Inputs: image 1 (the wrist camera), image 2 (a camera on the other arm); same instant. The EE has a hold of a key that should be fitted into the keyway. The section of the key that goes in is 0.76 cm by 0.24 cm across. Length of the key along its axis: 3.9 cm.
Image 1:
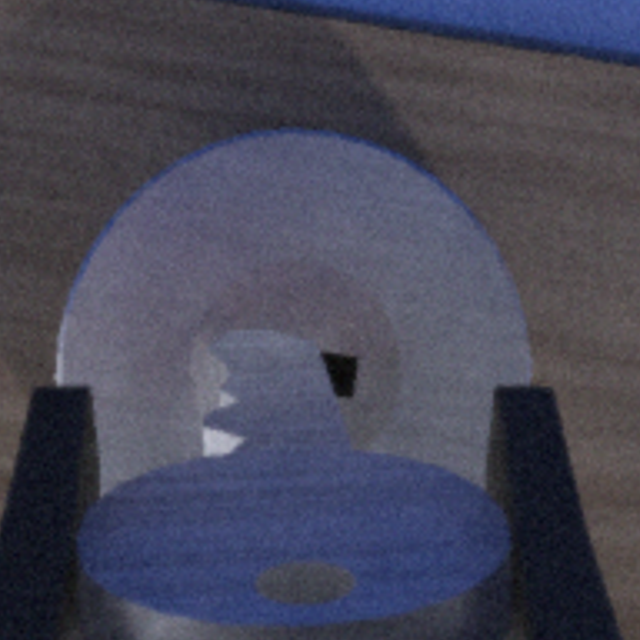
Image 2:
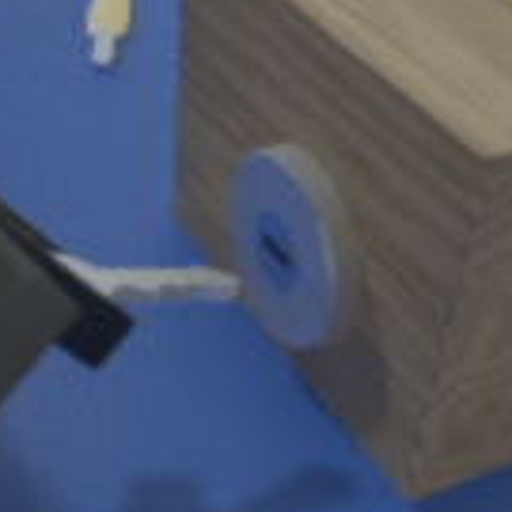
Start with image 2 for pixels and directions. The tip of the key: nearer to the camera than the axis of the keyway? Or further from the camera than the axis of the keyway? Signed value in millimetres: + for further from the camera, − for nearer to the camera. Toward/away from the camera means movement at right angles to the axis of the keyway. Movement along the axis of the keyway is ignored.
-2
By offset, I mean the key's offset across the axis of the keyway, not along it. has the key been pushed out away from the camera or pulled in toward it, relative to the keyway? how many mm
pulled in toward the camera, 2 mm
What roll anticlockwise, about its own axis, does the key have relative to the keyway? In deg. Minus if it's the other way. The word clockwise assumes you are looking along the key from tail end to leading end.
11
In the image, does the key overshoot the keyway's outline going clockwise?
No.
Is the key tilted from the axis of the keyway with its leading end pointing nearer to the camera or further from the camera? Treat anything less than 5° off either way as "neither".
further
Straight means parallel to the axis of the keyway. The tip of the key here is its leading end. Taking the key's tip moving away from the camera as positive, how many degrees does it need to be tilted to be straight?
-8°
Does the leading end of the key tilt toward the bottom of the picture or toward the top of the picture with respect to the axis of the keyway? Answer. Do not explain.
down
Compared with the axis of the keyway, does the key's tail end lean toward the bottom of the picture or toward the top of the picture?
up
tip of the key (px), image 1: (248, 349)
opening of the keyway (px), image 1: (296, 368)
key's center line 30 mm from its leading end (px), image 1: (292, 563)
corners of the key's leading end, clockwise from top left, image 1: (228, 330), (267, 329), (267, 368), (229, 370)
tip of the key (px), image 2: (233, 286)
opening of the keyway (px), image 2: (276, 251)
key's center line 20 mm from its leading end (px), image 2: (108, 287)
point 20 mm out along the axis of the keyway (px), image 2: (155, 286)
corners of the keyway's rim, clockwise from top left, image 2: (264, 230), (290, 259), (288, 273), (262, 244)
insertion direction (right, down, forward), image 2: [0.89, -0.26, 0.37]
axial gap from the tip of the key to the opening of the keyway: 9 mm
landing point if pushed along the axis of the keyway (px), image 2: (288, 270)
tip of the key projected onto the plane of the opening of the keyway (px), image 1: (241, 345)
